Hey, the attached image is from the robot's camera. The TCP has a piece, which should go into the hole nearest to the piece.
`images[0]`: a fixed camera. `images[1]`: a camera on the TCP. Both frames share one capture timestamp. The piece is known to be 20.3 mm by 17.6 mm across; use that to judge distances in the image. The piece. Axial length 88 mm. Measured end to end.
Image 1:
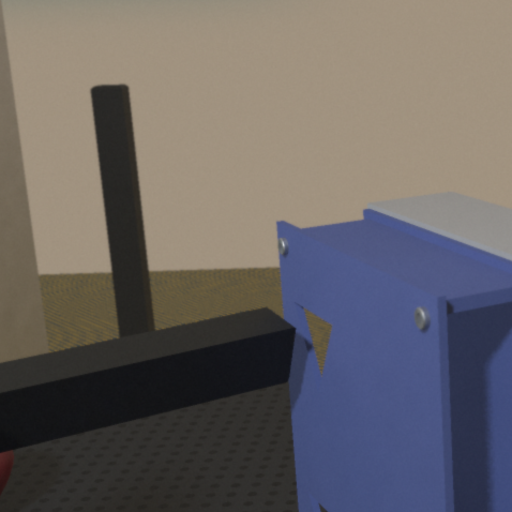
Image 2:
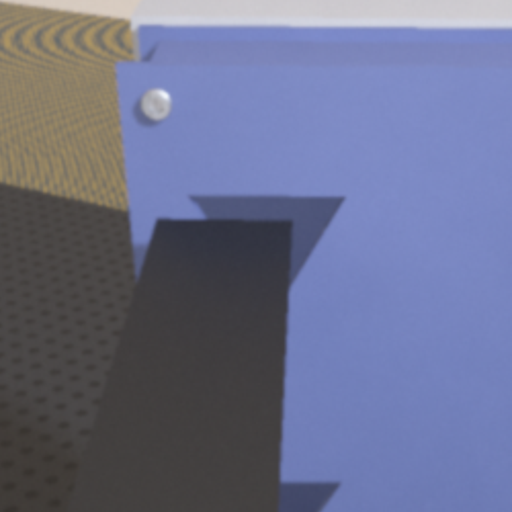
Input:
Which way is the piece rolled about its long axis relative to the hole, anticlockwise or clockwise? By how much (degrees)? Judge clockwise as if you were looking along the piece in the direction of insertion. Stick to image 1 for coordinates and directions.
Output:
1° clockwise

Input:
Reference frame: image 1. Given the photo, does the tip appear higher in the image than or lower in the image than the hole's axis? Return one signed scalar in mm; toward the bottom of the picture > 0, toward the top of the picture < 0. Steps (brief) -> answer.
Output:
Tip at (285, 338), hole at (314, 340)
Gap along the axis ≈ 5.4 mm
Pushed straight in, it lands at (305, 334)
Its miss has a component of 7.4 px toward the top of the picture
Scale that way ≈ 3.97 px/mm
Offset = 7.4 / 3.97 = 1.9 mm
Answer: -1.9

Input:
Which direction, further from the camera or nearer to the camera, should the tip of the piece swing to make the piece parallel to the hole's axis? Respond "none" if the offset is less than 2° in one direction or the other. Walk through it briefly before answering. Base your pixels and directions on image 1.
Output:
Tip at (285, 338)
50 mm back along its center line: (79, 384)
If it were straight, that would be at (79, 378)
The difference has a component of 0.7 px further from the camera
At about 0.66 px/mm, that's 0.7 / 0.66 = 1.1 mm
Its rear end leans asin(1.1 / 50) = 1° that way, so its tip points nearer to the camera
Answer: none

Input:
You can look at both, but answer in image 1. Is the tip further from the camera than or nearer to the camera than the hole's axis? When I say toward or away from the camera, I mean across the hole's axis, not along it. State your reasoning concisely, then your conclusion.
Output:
Image 1: tip at (285, 338), hole at (314, 340)
Image 2: tip at (226, 253), hole at (268, 239)
Let g be the gap along the axis, d the offset away from image 1's camera, and s the offset downward in image 1
s ≈ -1.9 mm
In image 1 it looks 7.1 mm out along the axis: 0.94 g + 0.34 d = 7.1
In image 2 it looks -6.2 mm across the axis (right is positive): -0.91 d + 0.41 s = -6.2
Solving: g = 5.4 mm, d = 6.0 mm
Answer: Further
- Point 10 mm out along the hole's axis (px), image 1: (276, 347)
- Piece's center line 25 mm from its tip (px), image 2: (213, 332)
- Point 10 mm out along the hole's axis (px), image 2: (266, 264)
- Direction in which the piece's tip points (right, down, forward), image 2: [-0.02, -0.56, 0.83]
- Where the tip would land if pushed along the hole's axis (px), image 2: (228, 240)
